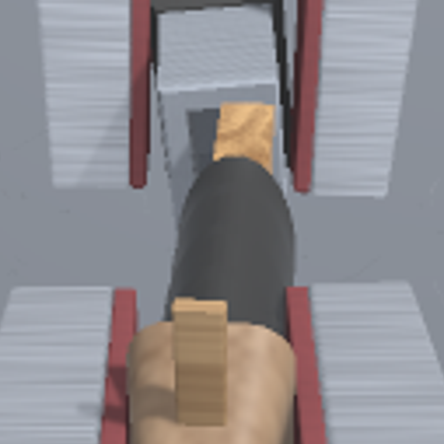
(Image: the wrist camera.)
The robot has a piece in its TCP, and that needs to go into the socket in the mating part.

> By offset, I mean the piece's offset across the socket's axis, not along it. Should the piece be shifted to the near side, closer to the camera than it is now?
No
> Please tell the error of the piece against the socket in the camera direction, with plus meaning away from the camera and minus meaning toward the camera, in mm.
-2.4 mm
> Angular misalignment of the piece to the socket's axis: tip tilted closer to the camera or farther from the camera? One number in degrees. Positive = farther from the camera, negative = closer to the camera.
-2
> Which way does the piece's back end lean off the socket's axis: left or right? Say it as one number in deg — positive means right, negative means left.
-6
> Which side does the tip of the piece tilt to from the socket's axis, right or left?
Right
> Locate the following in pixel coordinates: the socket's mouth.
(226, 170)
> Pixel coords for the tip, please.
(248, 156)
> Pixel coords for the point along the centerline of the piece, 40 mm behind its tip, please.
(216, 421)
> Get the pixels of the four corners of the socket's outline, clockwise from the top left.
(185, 110), (254, 104), (265, 227), (200, 233)
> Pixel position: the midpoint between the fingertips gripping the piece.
(211, 348)
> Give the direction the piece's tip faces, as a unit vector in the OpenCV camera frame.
[0.08, -0.64, 0.77]
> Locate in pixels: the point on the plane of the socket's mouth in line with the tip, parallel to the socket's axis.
(247, 149)
